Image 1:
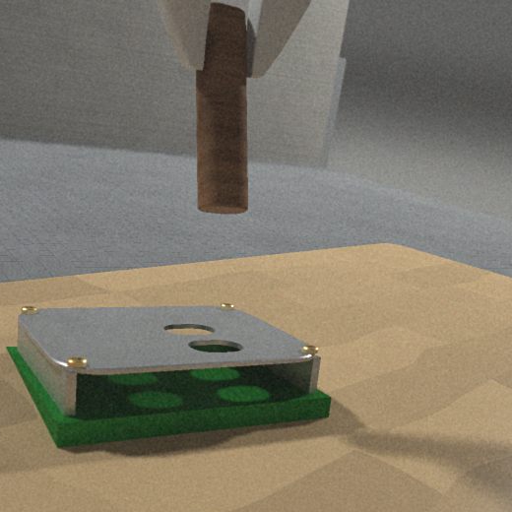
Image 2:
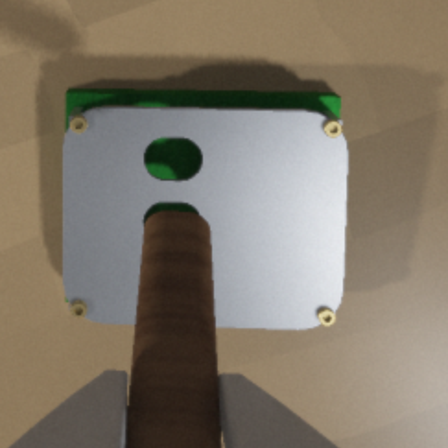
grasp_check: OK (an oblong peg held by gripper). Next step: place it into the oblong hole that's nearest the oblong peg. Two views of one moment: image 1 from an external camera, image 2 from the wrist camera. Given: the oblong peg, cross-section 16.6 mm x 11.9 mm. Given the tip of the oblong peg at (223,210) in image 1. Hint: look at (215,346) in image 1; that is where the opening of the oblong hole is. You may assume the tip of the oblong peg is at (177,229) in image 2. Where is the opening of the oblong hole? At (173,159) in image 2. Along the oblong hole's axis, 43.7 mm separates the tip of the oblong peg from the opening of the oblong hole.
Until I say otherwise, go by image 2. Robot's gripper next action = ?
Tilt the oblong peg's back end 3.3° right and 17.1° closer to the camera, pivoting on its tip. Shift the oblong peg 3.6 mm closer to the camera. Then guide it straight in.
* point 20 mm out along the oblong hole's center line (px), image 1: (221,286)
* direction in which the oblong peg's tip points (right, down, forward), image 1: [0.01, 1.00, 0.00]
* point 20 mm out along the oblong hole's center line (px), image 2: (174,181)
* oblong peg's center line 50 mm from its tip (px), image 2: (173,428)
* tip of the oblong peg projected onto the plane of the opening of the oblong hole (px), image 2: (173,170)
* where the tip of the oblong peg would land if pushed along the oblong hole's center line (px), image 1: (210,342)

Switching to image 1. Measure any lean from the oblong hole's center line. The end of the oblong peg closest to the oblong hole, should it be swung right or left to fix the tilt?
It should be swung left.

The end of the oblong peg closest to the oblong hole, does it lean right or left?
It leans right.
